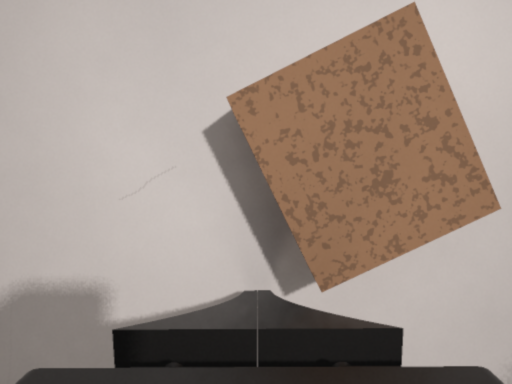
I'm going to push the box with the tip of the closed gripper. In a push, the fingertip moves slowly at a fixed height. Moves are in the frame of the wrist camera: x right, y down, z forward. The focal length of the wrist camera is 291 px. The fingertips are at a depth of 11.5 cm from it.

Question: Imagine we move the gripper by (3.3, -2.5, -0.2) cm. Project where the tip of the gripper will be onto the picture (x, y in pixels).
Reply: (341, 237)

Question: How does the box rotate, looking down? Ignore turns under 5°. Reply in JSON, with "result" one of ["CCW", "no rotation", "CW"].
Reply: {"result": "CCW"}
